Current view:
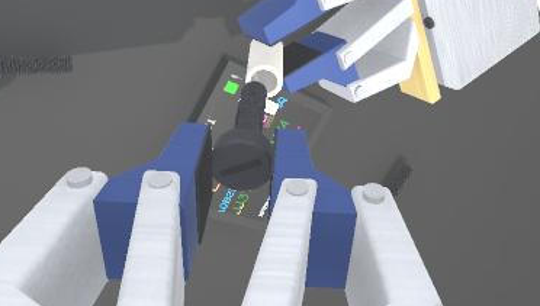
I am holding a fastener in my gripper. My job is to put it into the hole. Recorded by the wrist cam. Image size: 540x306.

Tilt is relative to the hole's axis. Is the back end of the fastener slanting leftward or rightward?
It slants leftward.
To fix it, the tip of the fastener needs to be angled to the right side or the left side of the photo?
It needs to be angled to the left side.
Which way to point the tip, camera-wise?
Toward the camera.
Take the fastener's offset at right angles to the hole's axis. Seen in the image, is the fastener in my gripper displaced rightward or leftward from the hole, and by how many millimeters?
Leftward, 3 mm
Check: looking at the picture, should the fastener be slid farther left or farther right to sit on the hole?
Farther right
